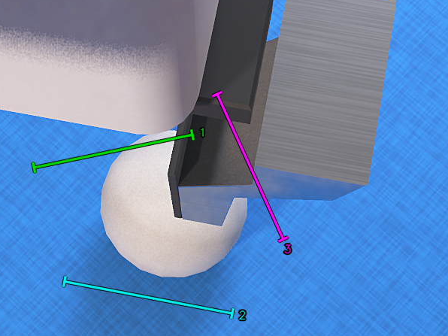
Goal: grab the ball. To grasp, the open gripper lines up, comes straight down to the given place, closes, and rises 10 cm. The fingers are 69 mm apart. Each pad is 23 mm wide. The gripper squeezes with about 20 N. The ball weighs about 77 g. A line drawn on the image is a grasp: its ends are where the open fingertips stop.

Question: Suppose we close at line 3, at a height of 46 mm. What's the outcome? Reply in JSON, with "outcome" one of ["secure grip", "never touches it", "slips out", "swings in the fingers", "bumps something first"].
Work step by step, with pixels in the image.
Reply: Open fingertips: (217, 94) and (283, 239)
Way in: clear.
The fingers overlap it by 6 mm from their tips.
They meet a corner or a slope.
That's too steep for friction to hold.
Answer: {"outcome": "slips out"}
